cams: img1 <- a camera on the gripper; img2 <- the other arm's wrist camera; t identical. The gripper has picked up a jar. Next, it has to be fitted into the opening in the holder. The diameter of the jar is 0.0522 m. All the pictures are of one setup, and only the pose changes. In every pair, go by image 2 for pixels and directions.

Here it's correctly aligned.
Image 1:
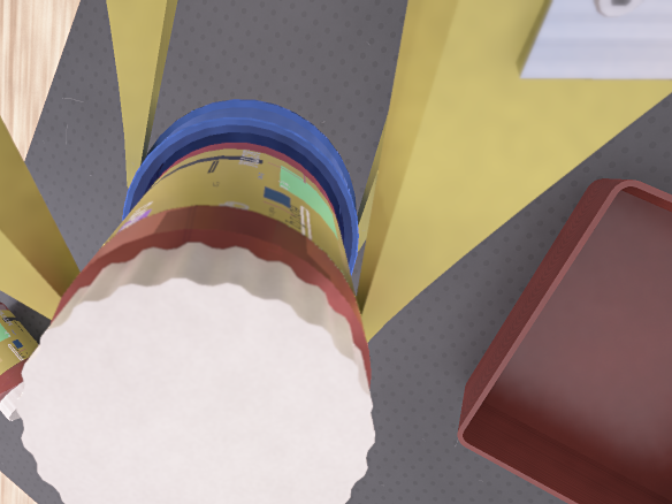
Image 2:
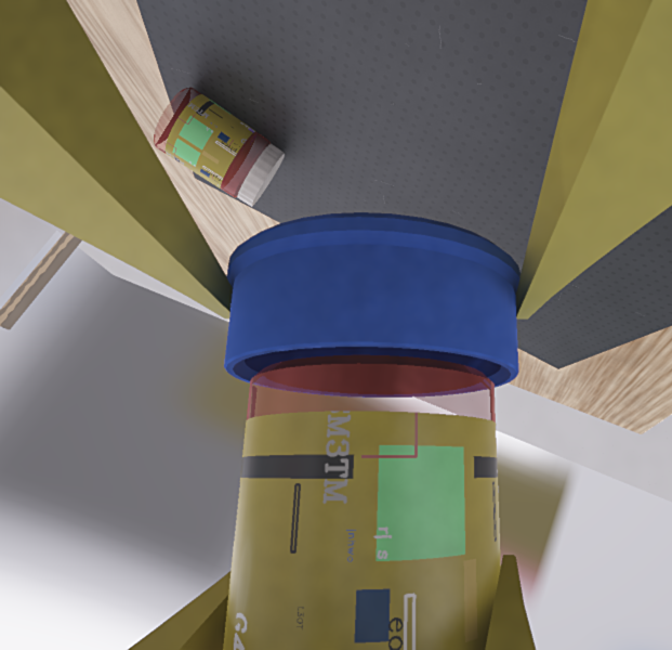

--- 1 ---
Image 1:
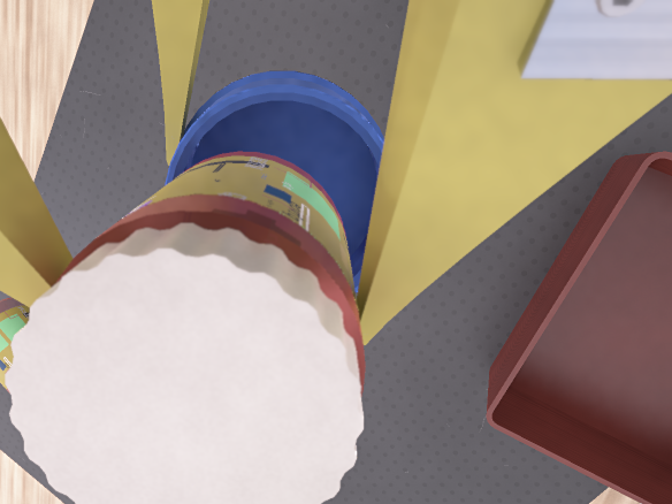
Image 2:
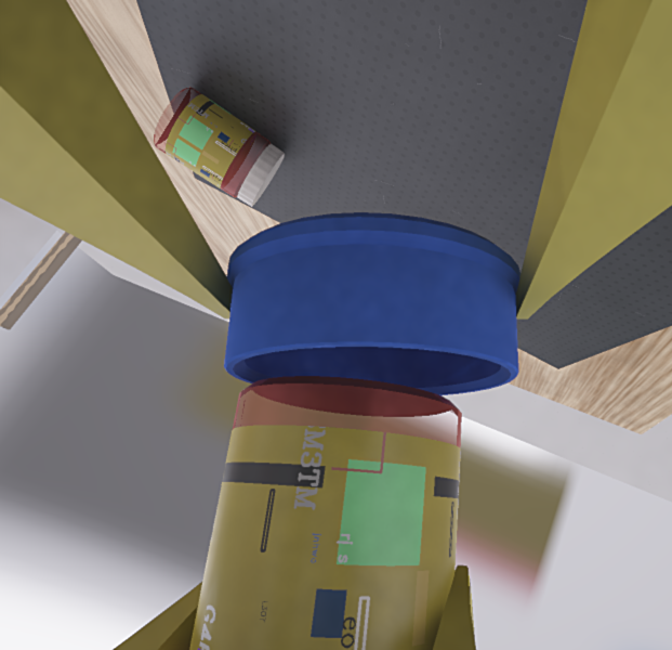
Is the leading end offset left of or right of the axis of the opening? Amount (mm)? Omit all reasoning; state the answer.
Left, 4.7 mm

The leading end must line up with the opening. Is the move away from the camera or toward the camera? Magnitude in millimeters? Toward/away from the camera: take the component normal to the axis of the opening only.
Toward, 12.1 mm

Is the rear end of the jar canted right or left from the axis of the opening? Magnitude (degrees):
Left, 4 degrees

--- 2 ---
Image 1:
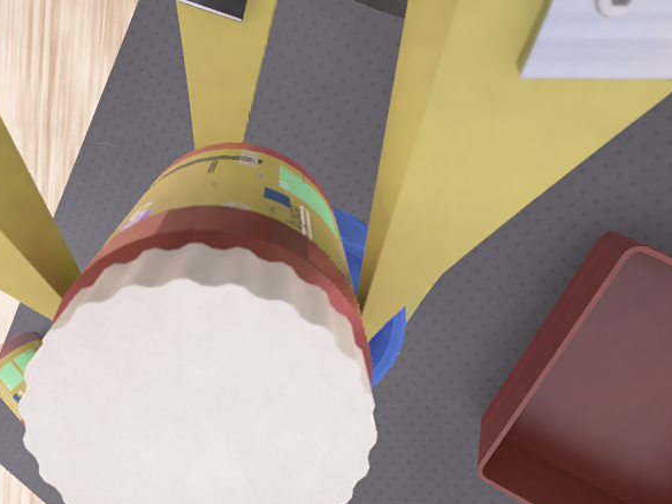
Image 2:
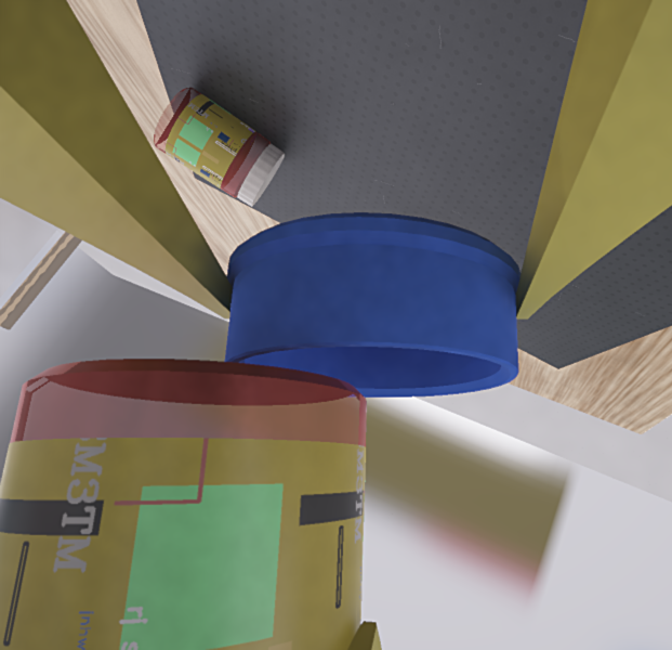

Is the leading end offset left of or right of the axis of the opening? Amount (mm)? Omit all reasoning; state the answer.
Left, 30.1 mm

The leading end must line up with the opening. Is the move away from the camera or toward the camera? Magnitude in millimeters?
Away, 17.0 mm

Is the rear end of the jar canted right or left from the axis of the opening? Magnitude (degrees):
0 degrees

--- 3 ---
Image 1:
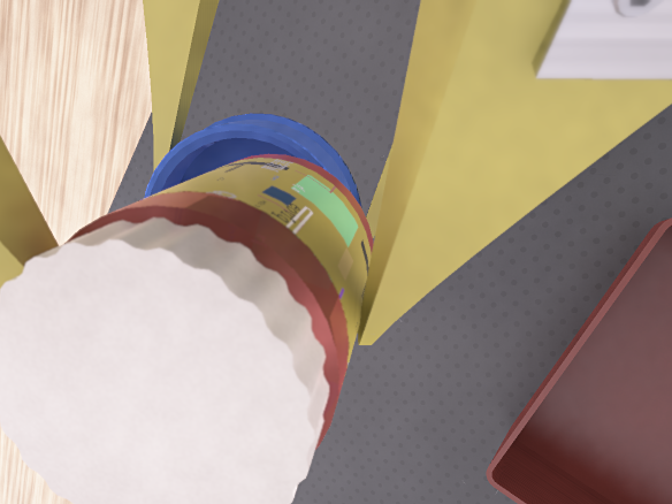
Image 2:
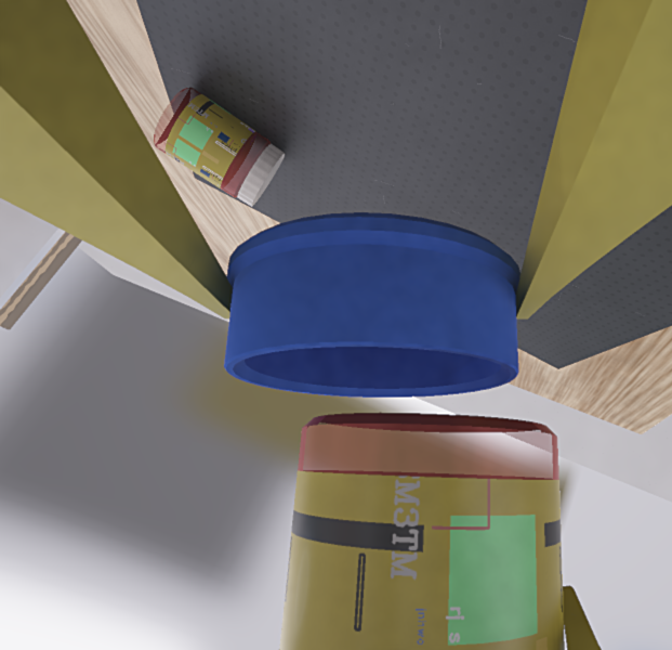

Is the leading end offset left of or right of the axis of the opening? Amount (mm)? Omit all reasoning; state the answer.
Right, 11.9 mm

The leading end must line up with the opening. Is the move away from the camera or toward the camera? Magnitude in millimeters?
Away, 3.7 mm

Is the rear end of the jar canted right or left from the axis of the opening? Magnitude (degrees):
Left, 2 degrees

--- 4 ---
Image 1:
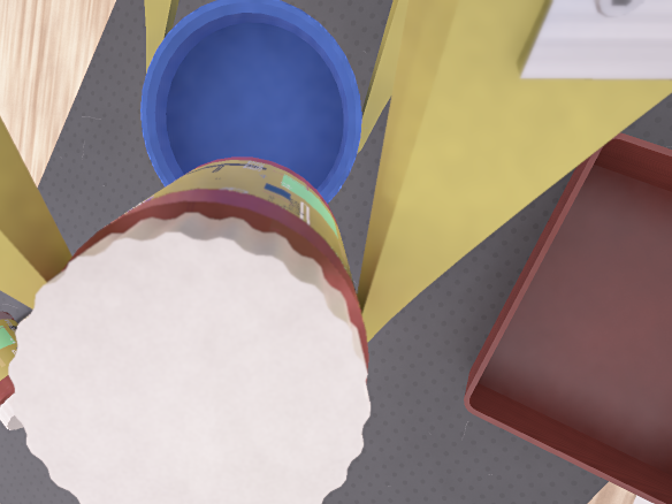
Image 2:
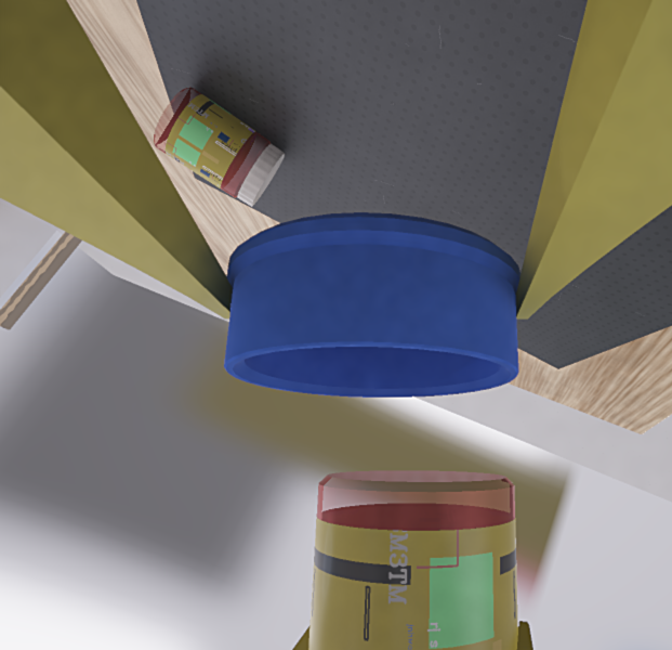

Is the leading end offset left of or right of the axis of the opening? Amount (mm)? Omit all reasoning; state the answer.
Right, 10.5 mm

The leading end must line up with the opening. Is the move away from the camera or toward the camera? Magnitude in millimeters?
Toward, 31.9 mm

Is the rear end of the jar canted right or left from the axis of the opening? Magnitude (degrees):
0 degrees
